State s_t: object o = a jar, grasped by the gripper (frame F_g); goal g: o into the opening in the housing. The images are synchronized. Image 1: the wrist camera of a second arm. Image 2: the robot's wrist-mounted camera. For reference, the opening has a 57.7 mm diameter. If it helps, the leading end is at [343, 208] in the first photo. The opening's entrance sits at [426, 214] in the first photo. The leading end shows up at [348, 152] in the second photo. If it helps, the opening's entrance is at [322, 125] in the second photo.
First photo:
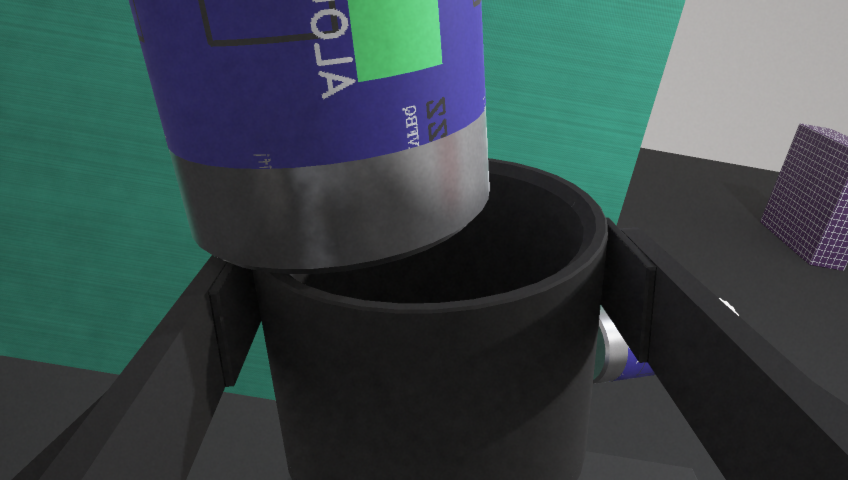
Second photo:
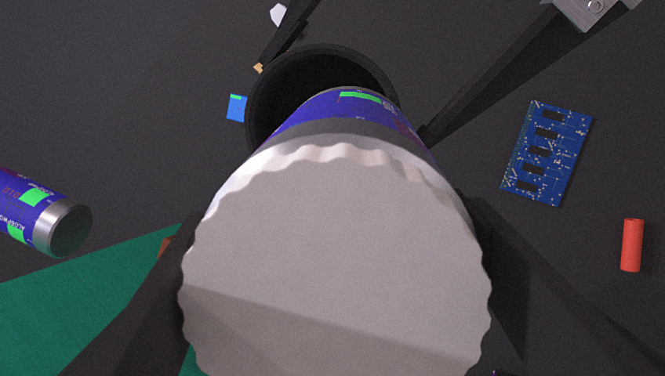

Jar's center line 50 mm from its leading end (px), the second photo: [345, 184]
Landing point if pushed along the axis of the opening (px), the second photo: [348, 152]
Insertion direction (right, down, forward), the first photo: [0.04, 0.89, 0.45]
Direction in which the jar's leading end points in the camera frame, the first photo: [0.09, 0.90, 0.44]
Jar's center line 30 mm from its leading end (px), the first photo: [318, 43]
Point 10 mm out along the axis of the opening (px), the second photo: [319, 128]
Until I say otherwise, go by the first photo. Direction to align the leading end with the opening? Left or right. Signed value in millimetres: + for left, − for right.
-15.4
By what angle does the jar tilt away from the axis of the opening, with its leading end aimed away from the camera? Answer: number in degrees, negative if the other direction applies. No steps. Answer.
-1
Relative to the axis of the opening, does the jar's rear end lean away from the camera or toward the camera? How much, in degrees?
Away, 1 degree
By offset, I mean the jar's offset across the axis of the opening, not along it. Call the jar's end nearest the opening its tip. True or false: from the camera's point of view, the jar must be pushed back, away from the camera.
False
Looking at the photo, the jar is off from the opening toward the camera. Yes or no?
No
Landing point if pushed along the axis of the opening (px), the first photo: [344, 216]
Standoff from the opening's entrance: 1.7 mm
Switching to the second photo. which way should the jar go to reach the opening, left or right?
left
